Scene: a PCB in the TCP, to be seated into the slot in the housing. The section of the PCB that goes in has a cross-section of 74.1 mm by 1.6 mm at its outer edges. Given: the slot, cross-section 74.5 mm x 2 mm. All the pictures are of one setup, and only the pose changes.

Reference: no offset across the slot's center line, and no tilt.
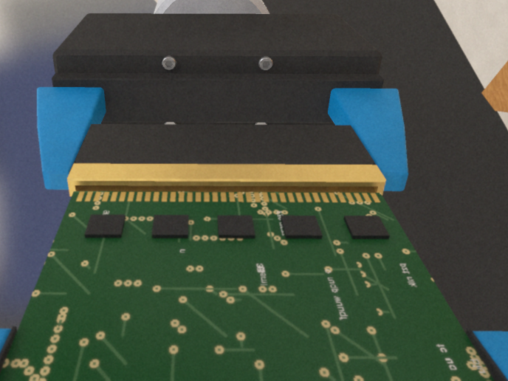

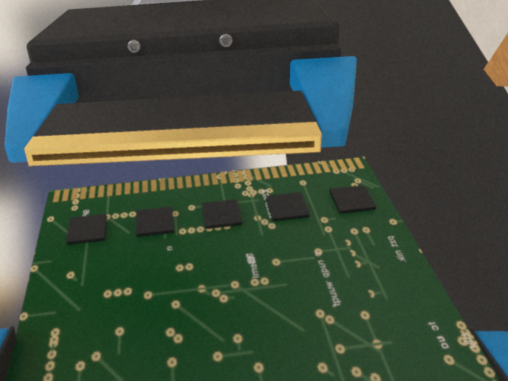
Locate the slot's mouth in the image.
(170, 151)
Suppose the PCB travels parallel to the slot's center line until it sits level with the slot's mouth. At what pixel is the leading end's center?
(208, 147)
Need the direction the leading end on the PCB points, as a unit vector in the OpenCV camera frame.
[-0.10, -0.59, 0.80]

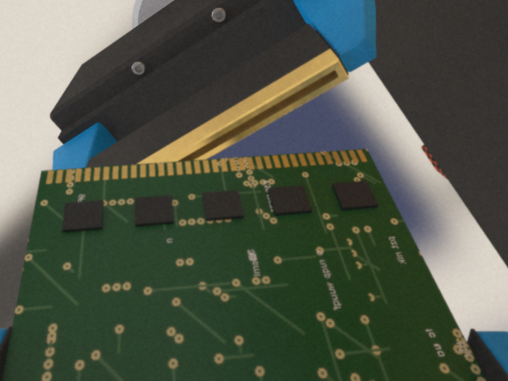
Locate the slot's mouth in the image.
(195, 154)
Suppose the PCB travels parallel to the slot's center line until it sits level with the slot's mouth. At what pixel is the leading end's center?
(208, 148)
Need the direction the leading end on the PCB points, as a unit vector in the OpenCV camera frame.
[-0.10, -0.69, 0.72]

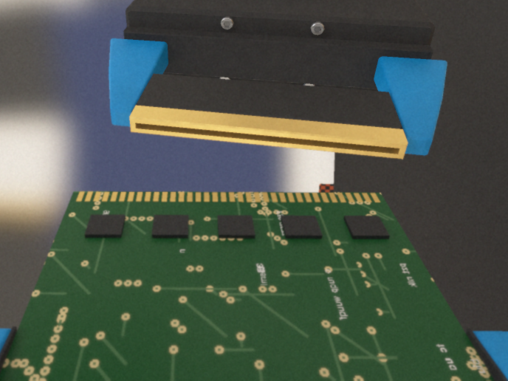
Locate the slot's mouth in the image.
(261, 137)
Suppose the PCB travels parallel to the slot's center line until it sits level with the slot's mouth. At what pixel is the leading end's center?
(236, 136)
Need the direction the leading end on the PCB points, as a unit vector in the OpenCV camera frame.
[0.00, -0.45, 0.89]

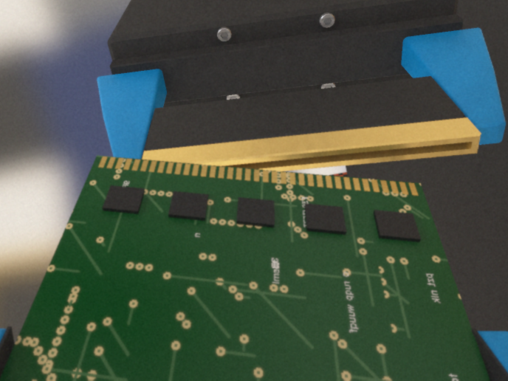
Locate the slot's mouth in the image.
(302, 161)
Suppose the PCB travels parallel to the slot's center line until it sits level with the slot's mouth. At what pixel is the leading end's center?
(251, 162)
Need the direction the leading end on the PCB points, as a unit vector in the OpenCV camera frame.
[0.13, -0.62, 0.77]

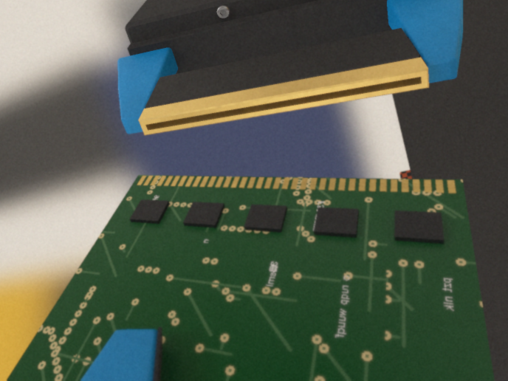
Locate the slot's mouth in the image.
(272, 105)
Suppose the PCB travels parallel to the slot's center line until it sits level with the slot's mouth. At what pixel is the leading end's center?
(275, 121)
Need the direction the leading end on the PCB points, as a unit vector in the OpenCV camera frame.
[0.34, -0.57, 0.75]
